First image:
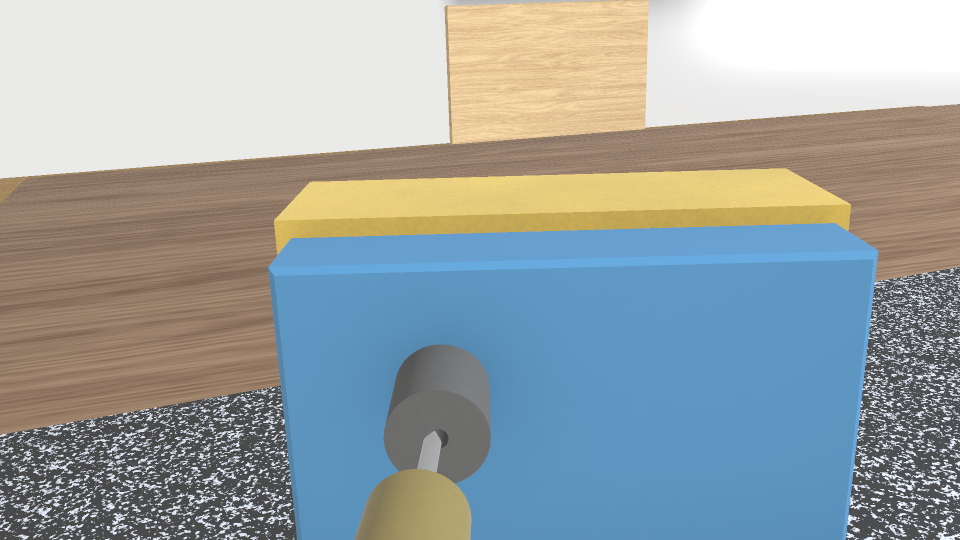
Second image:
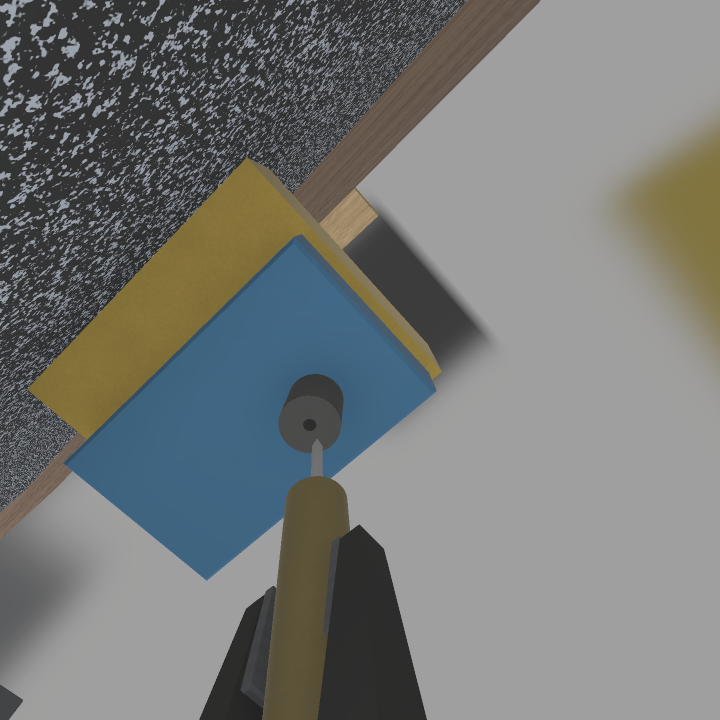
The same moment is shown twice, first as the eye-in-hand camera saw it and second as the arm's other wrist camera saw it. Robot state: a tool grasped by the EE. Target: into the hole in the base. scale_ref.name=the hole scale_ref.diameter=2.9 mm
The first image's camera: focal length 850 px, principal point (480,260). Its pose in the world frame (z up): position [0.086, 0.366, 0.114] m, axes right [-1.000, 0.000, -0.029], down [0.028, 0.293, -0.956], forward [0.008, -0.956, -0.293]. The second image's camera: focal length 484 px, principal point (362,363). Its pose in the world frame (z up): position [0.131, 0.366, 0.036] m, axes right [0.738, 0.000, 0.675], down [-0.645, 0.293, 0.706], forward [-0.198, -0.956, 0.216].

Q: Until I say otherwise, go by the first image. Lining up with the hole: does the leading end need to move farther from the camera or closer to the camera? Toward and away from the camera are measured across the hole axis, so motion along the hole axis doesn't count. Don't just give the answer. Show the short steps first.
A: The first image: leading end at (434,432), hole at (437,438)
The second image: leading end at (317,439), hole at (309,425)
Let g be the gap along the axis, d the offset away from the first image's camera, and s the offset to the right in the first image
s ≈ -0.4 mm
In the first image it looks -0.7 mm out along the axis: 0.49 g + 0.87 d = -0.7
In the second image it looks 2.6 mm out along the axis: 0.42 g - 0.59 d + 0.69 s = 2.6
Solving: g = 3.2 mm, d = -2.6 mm
=> farther
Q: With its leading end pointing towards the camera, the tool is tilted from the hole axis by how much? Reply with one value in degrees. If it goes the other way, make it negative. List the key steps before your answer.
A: If it were straight, the tool would be seen about 29° from end-on
It's seen about 23° from end-on
Its rear end leans 29 - 23 = 6° closer to the camera, so its leading end points farther from the camera
=> -6
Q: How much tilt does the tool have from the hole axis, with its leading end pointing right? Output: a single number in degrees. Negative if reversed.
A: 2
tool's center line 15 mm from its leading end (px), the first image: (423,488)
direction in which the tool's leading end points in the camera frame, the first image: [0.02, -0.20, 0.98]
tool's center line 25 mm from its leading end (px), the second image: (316,515)
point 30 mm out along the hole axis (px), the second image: (289,503)
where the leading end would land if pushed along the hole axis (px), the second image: (318,433)
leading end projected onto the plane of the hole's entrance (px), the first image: (435,419)
